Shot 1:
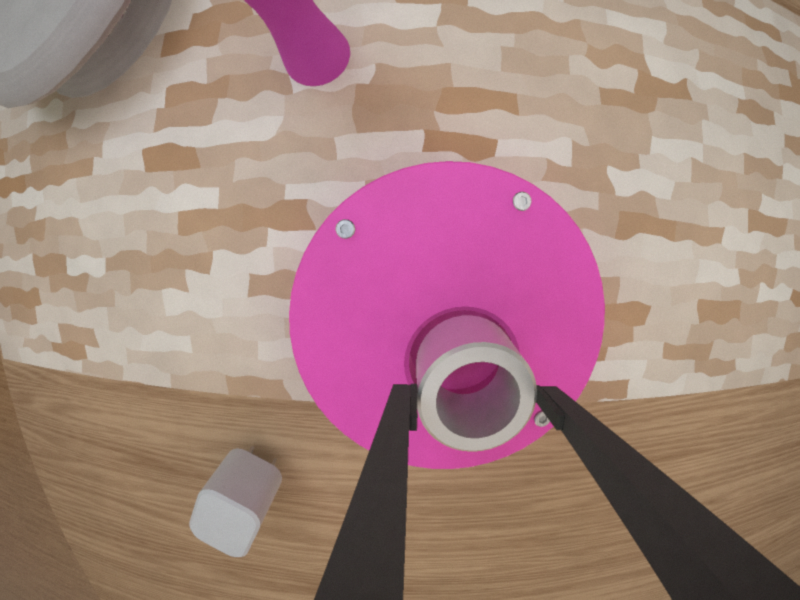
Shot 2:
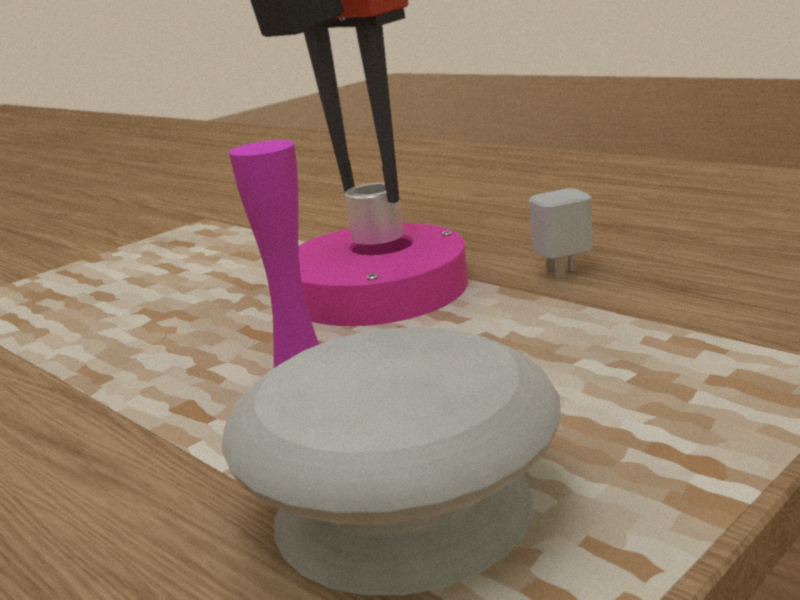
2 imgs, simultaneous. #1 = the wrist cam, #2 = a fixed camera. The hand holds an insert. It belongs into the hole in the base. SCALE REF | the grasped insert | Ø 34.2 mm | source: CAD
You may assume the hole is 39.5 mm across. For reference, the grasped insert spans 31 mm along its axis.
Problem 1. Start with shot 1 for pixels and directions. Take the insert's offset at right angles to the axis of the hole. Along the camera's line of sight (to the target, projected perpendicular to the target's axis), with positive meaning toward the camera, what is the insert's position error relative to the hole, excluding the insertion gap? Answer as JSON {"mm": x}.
{"mm": 2.5}
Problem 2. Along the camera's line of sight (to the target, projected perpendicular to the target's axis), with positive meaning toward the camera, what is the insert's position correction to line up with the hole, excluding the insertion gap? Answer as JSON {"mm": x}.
{"mm": -2.5}
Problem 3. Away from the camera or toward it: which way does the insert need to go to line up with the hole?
away
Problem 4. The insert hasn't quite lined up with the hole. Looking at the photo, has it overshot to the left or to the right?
It has overshot to the right.
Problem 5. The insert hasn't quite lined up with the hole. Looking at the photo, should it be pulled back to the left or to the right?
It should be pulled back to the left.
